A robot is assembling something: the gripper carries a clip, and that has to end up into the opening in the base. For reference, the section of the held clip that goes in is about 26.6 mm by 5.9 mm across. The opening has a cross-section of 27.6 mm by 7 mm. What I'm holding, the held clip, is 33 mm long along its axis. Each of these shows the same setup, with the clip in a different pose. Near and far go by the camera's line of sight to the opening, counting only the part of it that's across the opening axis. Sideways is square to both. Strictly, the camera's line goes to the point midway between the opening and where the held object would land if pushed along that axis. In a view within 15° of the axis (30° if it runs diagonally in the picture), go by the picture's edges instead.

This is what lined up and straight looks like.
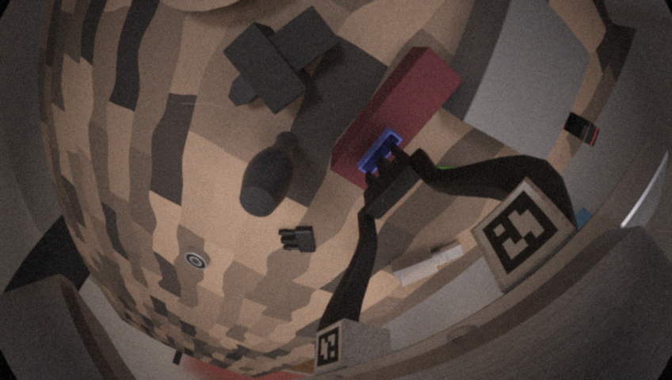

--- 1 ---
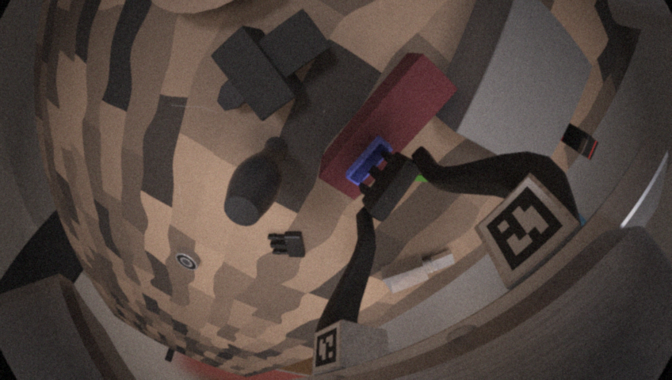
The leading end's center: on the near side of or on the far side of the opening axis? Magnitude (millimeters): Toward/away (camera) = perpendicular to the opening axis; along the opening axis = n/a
Far side, 2.6 mm
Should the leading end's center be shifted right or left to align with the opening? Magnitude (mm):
Left, 2.1 mm
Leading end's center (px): (374, 170)

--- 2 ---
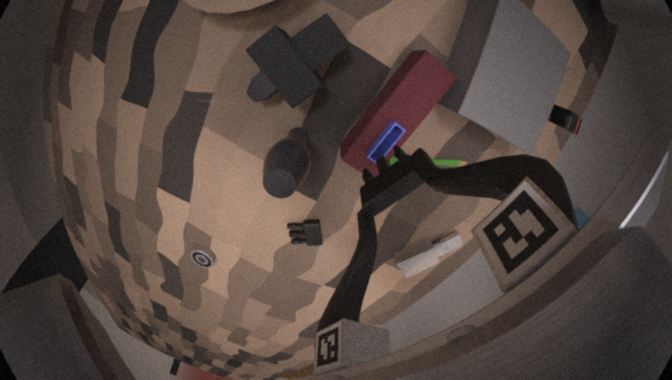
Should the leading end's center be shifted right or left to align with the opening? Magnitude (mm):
Right, 6.9 mm
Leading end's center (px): (382, 161)

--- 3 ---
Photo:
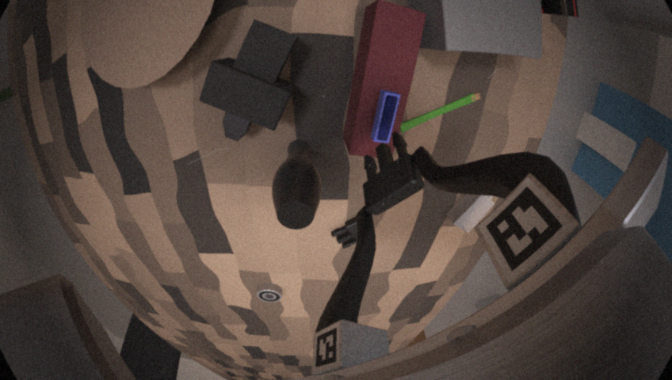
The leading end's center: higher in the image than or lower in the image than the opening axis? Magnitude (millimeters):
Lower, 10.6 mm
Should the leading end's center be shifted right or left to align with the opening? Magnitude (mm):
Right, 6.3 mm
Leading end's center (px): (382, 146)

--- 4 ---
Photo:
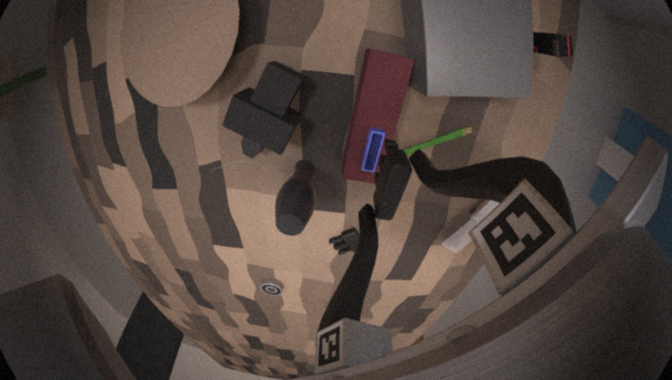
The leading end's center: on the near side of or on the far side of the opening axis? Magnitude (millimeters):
Near side, 8.5 mm
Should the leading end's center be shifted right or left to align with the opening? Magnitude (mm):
Left, 5.4 mm
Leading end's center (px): (384, 158)

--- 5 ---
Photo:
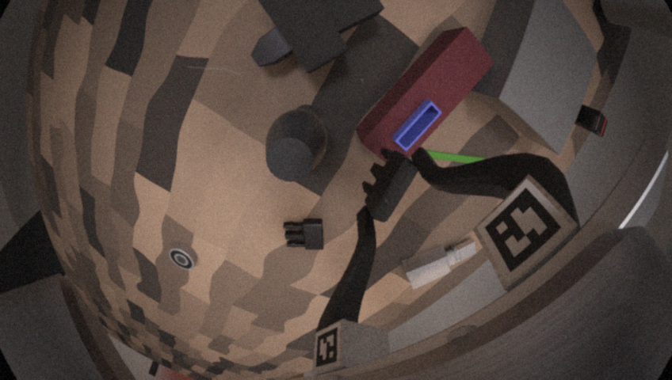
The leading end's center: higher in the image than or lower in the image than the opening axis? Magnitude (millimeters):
Lower, 23.9 mm
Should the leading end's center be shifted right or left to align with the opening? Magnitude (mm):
Right, 22.8 mm
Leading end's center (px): (376, 168)

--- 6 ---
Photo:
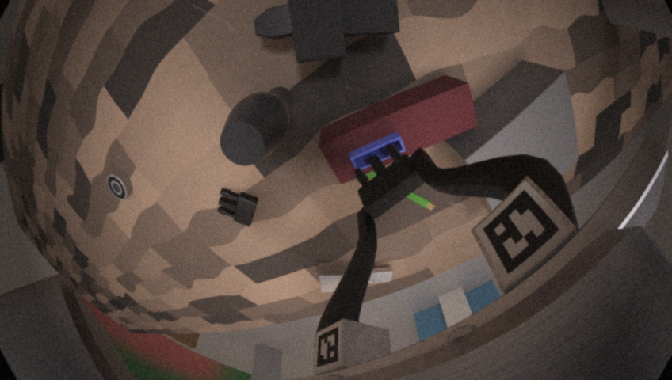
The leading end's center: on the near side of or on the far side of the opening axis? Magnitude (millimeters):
Far side, 0.9 mm
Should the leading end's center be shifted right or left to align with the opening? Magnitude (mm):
Right, 3.0 mm
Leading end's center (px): (374, 159)

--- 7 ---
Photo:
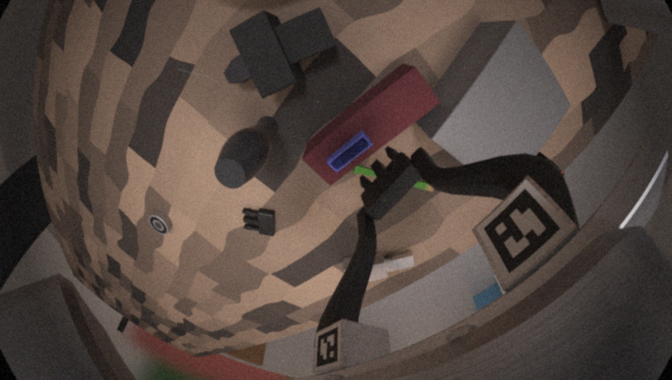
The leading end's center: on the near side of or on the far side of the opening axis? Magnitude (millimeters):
0.0 mm
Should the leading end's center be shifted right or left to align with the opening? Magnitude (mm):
Left, 14.8 mm
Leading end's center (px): (377, 165)
